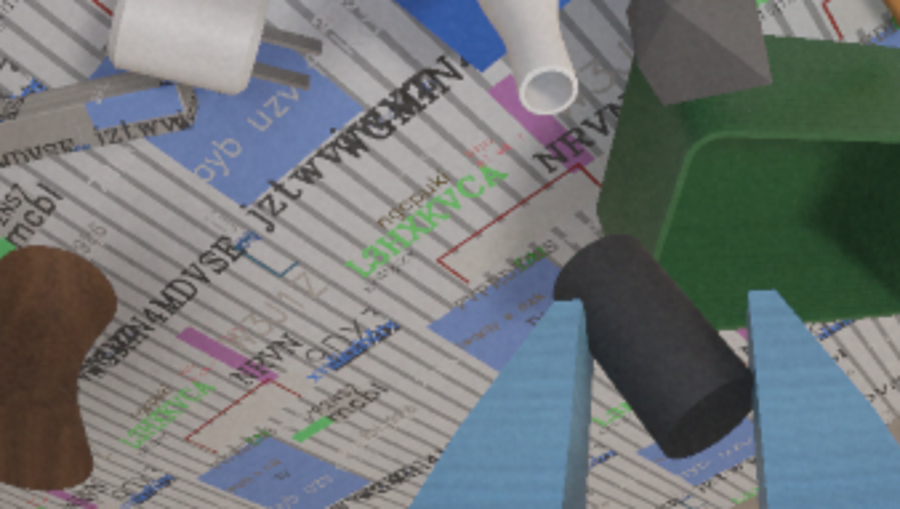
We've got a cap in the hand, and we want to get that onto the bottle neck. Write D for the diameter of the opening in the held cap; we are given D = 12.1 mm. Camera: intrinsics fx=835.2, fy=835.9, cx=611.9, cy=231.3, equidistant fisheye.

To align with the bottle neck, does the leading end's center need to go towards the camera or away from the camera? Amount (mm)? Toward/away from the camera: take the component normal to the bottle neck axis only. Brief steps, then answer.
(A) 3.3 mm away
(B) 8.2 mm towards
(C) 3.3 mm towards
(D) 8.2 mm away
Leading end at (598, 274), bottle neck at (548, 91)
Gap along the axis ≈ 38.7 mm
Pushed straight on, it lands at (553, 126)
Its miss has a component of 34.4 px away from the camera
Scale that way ≈ 4.18 px/mm
Offset = 34.4 / 4.18 = 8.2 mm
So: B
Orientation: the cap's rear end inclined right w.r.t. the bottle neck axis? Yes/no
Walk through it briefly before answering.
Leading end at (598, 274)
30 mm back along its center line: (707, 411)
If it were straight, that would be at (646, 433)
The difference has a component of 64.8 px right
At about 7.22 px/mm, that's 64.8 / 7.22 = 9.0 mm
Its rear end leans asin(9.0 / 30) = 17° that way, so its leading end points left
So: Yes
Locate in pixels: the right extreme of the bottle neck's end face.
(577, 82)
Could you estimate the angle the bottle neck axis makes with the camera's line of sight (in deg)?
37°
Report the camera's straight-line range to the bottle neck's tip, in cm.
15.5 cm
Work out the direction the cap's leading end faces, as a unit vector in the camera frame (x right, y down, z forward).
[-0.52, -0.62, 0.59]
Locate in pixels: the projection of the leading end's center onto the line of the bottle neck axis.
(594, 238)
